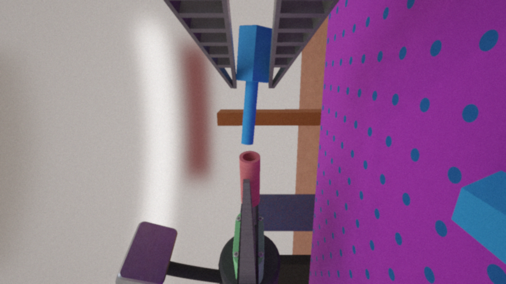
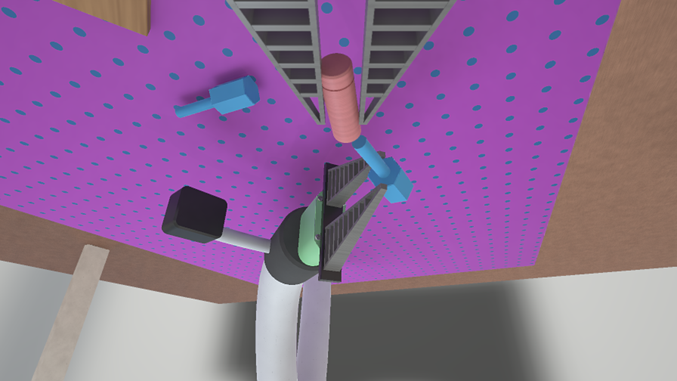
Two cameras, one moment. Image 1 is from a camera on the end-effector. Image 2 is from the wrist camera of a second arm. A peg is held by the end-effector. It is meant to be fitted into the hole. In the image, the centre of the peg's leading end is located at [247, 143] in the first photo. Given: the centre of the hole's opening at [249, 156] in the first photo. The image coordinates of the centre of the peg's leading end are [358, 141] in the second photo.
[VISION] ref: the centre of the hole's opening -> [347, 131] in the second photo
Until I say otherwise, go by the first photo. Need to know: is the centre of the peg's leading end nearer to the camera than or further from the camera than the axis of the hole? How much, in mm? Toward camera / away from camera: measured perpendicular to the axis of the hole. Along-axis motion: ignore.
further, 5.2 mm

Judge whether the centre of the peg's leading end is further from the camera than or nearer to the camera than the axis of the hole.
further

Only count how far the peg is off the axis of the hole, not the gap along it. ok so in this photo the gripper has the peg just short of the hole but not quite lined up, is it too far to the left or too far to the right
too far to the left

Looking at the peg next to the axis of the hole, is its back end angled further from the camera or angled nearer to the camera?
further

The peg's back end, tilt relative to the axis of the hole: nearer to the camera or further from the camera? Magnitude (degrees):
further, 17.9°
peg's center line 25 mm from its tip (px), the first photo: [250, 104]
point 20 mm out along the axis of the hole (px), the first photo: [249, 129]
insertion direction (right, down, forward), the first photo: [0.00, 0.84, 0.54]
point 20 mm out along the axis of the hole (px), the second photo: [351, 154]
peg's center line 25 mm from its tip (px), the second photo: [376, 162]
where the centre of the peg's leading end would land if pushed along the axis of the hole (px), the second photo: [357, 133]
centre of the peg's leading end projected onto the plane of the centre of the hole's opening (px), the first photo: [247, 152]
